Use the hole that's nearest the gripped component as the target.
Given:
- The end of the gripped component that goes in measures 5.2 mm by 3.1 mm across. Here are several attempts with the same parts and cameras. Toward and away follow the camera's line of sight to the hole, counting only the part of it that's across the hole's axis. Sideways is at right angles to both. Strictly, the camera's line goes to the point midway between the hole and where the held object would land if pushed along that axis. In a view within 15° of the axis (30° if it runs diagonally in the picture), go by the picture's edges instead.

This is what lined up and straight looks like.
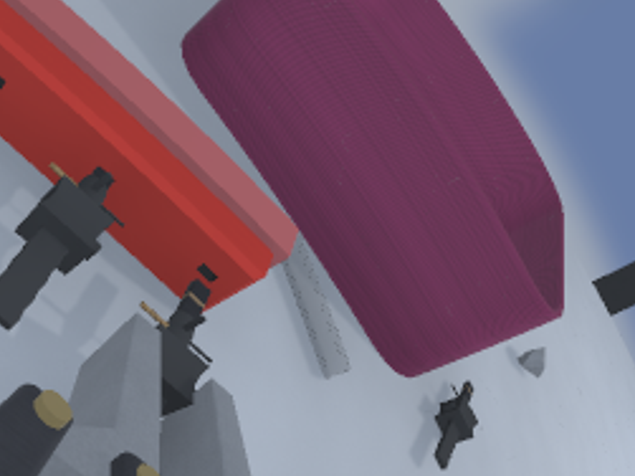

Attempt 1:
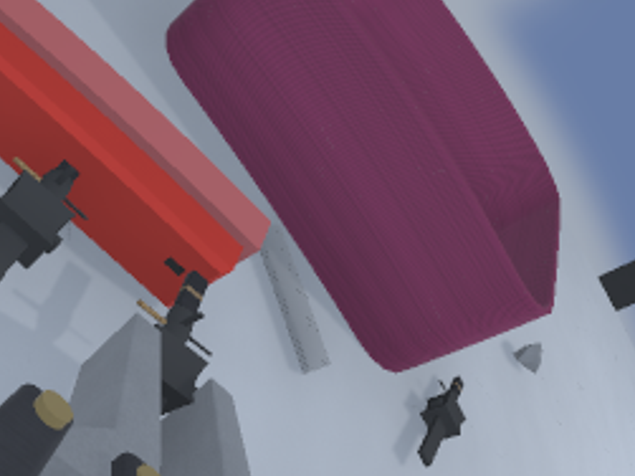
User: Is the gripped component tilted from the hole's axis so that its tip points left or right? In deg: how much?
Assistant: Left, 3°
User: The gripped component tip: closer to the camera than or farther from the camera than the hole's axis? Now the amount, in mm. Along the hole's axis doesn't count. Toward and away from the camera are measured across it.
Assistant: Closer, 3.3 mm
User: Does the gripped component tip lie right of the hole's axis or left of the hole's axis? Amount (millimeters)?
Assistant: Right, 6.4 mm

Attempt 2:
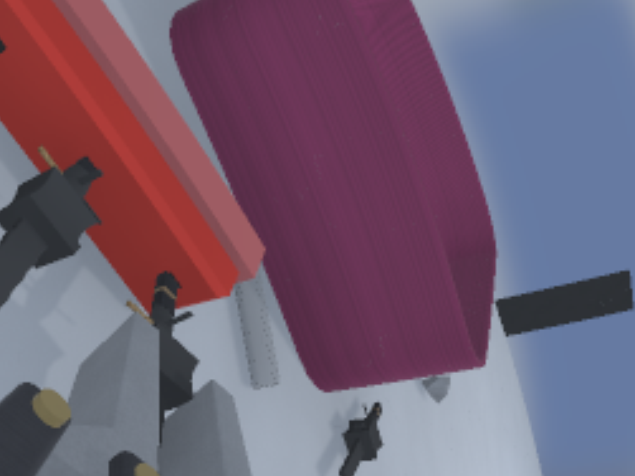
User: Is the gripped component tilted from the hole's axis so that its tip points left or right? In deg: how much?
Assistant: Left, 14°
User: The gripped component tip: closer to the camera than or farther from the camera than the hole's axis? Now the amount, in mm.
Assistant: Closer, 0.7 mm
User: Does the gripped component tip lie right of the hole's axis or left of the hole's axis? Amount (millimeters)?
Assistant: Left, 1.1 mm

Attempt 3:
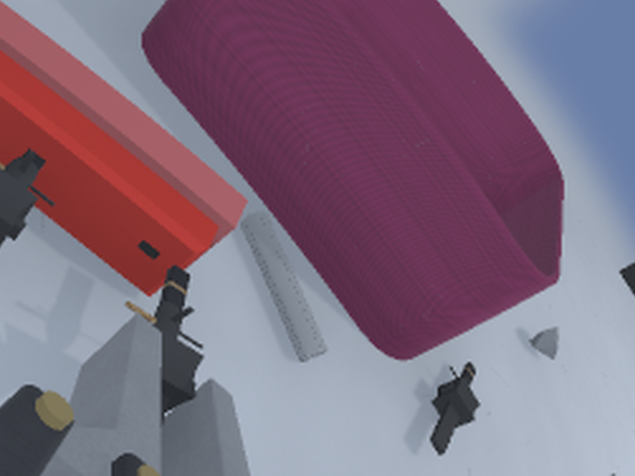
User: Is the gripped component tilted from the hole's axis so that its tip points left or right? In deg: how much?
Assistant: Left, 11°
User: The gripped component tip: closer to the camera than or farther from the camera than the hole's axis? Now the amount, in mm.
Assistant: Farther, 0.4 mm
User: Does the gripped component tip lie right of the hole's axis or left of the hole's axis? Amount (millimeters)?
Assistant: Right, 9.0 mm

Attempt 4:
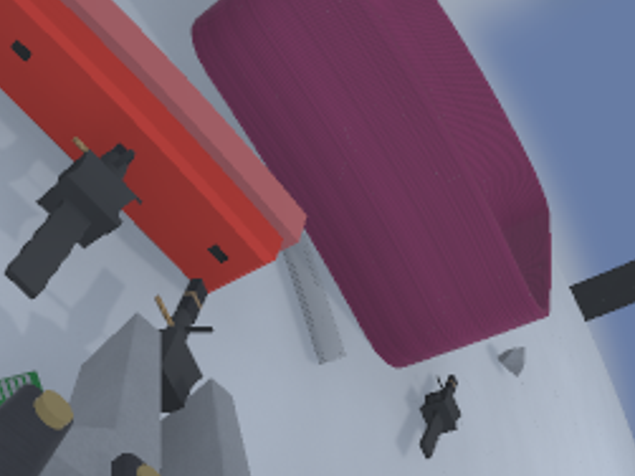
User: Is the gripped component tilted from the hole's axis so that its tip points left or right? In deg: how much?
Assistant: 0°
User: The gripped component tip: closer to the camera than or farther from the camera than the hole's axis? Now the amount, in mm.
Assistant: Farther, 1.6 mm
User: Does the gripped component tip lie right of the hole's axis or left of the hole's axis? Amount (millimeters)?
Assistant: Left, 0.8 mm

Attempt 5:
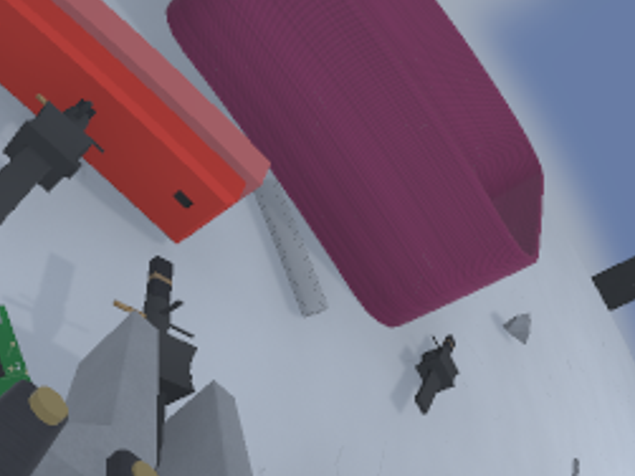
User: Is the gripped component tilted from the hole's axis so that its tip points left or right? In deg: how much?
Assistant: Left, 19°
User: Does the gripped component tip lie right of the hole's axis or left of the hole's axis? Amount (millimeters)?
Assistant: Right, 3.3 mm

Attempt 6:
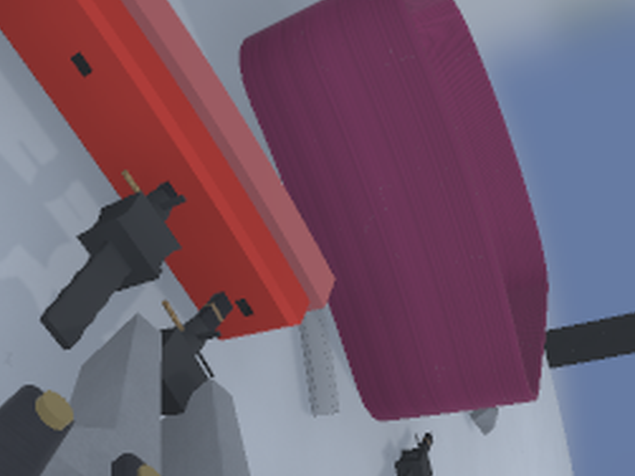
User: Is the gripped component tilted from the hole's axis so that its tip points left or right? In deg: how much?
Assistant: Right, 8°
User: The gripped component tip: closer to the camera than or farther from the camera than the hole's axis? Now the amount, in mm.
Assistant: Closer, 2.4 mm
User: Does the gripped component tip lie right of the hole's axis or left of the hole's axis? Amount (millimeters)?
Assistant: Left, 5.3 mm

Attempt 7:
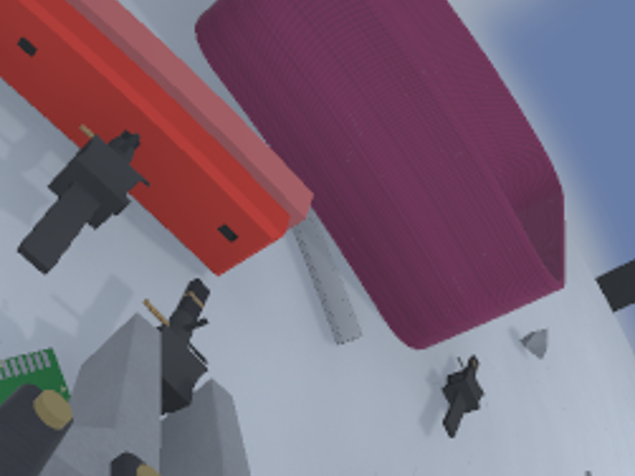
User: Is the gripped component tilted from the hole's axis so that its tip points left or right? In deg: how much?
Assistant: 0°
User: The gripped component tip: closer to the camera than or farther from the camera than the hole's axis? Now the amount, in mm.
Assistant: Farther, 3.2 mm
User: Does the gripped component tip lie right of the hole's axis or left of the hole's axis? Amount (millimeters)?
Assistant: Left, 0.6 mm
